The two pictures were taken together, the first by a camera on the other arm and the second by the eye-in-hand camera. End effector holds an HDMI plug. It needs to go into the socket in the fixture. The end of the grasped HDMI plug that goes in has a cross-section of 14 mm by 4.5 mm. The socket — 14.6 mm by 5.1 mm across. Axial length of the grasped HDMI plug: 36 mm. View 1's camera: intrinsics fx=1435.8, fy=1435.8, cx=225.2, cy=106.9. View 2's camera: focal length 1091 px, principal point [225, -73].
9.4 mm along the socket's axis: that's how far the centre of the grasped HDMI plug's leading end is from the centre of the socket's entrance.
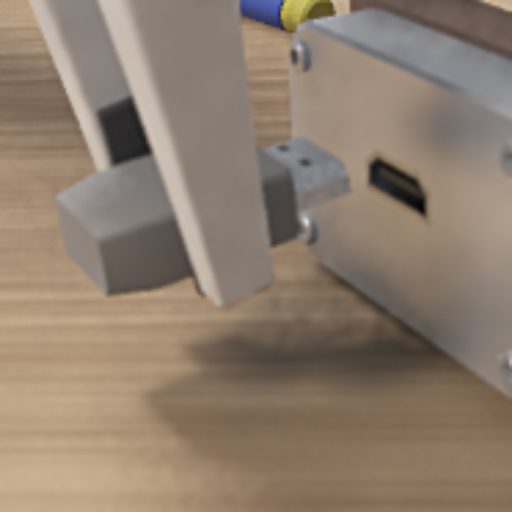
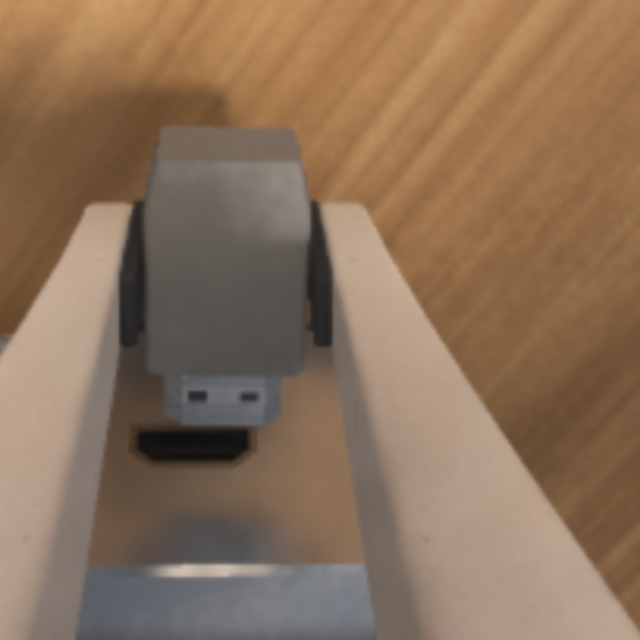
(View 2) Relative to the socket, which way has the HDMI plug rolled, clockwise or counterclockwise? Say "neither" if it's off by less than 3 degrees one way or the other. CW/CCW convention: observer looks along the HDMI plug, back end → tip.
neither

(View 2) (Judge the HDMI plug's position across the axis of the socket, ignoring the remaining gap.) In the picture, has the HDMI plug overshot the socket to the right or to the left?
It has overshot to the right.

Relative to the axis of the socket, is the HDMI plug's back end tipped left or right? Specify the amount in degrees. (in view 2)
right, 0.6 degrees

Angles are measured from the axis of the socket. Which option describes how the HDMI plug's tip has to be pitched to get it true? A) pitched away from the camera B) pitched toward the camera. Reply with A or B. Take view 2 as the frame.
A

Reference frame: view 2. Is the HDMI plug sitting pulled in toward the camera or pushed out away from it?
Pulled in toward the camera, 4.3 mm.

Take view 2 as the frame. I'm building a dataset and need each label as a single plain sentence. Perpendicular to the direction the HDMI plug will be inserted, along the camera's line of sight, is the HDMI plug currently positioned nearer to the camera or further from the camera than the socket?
It is positioned nearer to the camera.
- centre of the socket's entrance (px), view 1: [397, 184]
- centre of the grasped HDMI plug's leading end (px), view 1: [323, 161]
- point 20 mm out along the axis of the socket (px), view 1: [269, 216]
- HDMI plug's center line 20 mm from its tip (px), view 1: [192, 206]
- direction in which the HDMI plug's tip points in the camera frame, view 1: [0.89, -0.29, 0.36]
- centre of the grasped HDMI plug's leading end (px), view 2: [222, 414]
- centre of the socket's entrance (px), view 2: [193, 445]
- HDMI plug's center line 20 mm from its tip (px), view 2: [225, 268]
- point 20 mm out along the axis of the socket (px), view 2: [192, 319]
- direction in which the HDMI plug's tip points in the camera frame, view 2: [-0.02, 0.97, 0.26]
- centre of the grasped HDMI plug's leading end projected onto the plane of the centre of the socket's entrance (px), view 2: [222, 473]
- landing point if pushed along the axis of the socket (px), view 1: [382, 146]

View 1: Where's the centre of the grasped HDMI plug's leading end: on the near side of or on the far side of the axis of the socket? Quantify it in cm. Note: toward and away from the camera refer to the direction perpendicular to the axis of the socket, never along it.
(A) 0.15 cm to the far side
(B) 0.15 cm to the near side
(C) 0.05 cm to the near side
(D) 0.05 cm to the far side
A

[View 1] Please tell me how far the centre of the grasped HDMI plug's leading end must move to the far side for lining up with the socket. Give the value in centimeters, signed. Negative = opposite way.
-0.15
